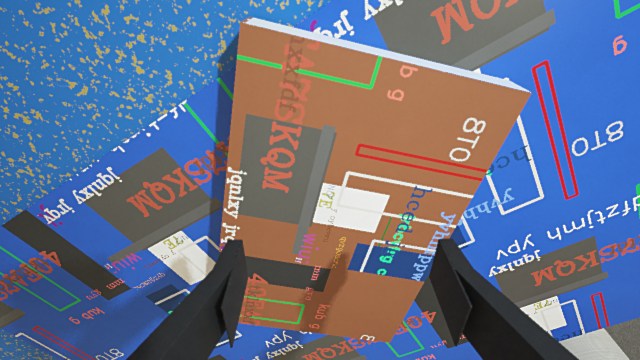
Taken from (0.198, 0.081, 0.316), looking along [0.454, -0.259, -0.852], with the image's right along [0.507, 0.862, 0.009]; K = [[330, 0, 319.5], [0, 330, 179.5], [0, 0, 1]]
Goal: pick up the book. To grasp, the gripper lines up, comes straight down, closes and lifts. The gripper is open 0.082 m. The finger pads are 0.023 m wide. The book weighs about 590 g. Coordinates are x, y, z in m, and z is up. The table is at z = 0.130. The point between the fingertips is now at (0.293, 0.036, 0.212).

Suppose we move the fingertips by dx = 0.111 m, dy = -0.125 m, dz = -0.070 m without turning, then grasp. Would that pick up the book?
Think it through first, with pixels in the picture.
Open fingertips: (222, 334) and (316, 333)
Their height above the table: 0.012 m
Way in: clear.
Between the pads: nothing. They close 0.007 m to the side of it.
Answer: No.

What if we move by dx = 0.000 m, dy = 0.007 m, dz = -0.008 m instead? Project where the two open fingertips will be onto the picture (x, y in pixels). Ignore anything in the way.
(262, 239) and (443, 238)

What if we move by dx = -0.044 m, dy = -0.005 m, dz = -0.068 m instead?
(213, 123) and (360, 123)
